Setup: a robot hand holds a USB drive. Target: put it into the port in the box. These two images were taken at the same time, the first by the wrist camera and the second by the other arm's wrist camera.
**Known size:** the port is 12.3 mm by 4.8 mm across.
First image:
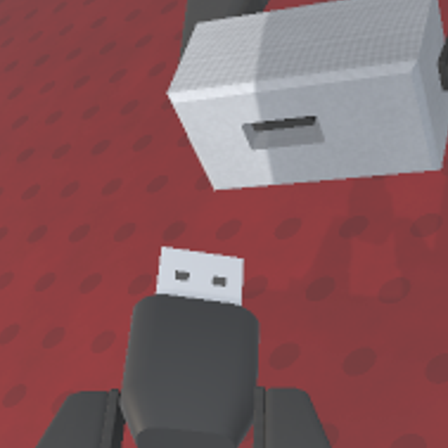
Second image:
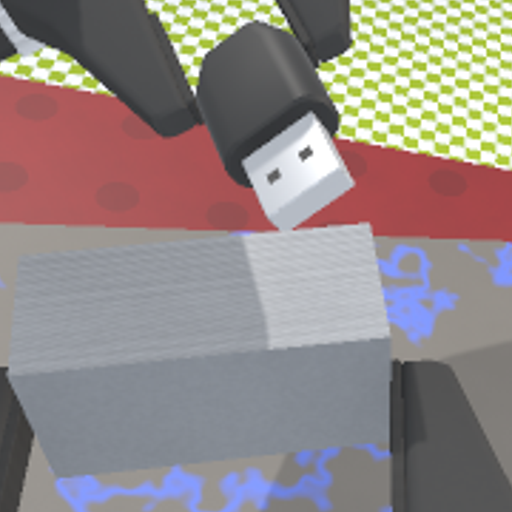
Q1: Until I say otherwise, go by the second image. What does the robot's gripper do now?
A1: Swing the USB drive's tail end 13.3° right, pivoting on its tip. Turn it 27.8° counterclockwise, as seen from its tail end. Shift the USB drive 10.7 mm left and 6.0 mm toward the camera. Then slide it straight in.
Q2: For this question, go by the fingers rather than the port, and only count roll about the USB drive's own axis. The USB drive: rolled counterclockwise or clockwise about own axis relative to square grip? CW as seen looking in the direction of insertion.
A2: clockwise
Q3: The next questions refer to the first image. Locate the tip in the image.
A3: [202, 263]
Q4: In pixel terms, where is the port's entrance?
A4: [283, 133]
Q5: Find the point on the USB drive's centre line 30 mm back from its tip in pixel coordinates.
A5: [187, 422]
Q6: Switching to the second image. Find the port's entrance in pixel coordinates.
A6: [233, 282]
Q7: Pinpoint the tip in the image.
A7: [311, 202]
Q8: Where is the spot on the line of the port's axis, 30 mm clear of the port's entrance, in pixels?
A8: [221, 121]
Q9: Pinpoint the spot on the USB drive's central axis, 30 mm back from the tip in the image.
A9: [246, 68]
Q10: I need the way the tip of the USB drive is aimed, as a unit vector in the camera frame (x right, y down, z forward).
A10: [0.36, 0.78, -0.51]
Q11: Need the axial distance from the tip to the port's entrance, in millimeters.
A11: 19.5 mm
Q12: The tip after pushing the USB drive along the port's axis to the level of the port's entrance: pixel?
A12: [326, 309]
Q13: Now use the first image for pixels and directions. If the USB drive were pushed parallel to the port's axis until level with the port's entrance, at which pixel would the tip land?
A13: [233, 172]
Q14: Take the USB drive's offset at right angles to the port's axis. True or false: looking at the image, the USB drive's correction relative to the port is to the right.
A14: True
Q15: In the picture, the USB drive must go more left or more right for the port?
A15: More right
